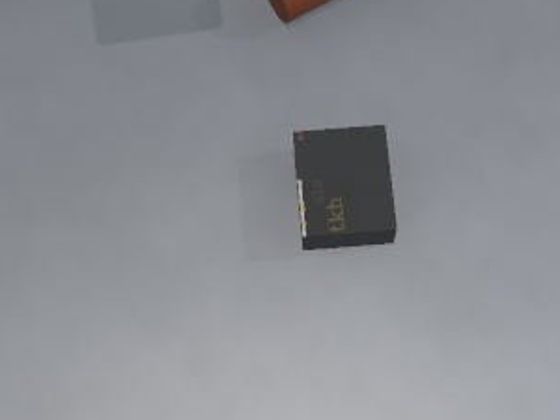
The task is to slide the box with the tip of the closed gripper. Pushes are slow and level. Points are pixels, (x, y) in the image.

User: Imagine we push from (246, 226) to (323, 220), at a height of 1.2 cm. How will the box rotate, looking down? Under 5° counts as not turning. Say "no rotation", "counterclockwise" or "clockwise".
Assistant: counterclockwise
